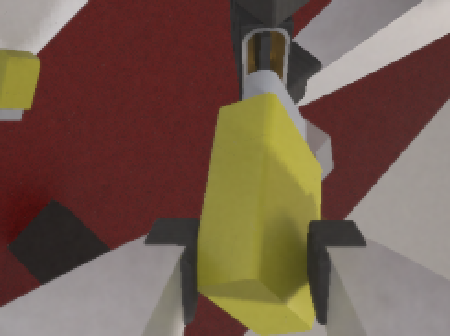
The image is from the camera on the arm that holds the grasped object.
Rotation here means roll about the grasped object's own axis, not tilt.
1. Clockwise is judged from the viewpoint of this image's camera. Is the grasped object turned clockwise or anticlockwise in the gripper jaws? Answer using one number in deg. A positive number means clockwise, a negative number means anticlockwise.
-28

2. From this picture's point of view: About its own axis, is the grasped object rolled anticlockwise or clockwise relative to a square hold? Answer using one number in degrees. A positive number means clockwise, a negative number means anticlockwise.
-28

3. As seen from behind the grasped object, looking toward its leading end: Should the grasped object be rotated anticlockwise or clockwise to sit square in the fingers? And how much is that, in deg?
28 degrees clockwise
